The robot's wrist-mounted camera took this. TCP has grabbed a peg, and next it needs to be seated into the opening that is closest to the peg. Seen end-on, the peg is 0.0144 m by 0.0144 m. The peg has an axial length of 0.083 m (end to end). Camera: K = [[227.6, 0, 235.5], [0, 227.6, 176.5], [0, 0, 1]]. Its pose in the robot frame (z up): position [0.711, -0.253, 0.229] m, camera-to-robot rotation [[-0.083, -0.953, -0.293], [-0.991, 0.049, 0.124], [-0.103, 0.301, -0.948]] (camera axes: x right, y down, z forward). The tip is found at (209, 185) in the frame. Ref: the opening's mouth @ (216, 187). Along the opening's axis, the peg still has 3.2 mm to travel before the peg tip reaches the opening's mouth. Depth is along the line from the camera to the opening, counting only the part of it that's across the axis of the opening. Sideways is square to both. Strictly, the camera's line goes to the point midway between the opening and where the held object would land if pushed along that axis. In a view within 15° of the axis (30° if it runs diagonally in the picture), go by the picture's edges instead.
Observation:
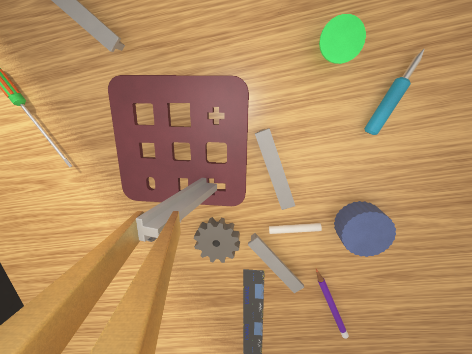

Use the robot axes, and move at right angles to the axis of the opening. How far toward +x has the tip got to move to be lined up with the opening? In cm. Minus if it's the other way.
-0.2

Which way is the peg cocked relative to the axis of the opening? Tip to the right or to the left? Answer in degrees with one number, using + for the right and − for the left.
11

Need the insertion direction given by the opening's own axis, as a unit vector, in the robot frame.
[0.00, 0.00, -1.00]

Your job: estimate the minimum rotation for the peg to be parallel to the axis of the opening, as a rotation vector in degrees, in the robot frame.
[13, -2, 0]

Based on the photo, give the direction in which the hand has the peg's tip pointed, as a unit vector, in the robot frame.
[-0.03, -0.22, -0.97]

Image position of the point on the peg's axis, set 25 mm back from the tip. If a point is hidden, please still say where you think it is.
(196, 195)

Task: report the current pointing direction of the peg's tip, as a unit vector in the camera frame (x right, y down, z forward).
[0.32, -0.28, 0.90]

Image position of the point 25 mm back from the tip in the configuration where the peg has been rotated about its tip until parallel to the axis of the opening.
(203, 196)

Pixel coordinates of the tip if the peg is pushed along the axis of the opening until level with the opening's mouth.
(210, 184)
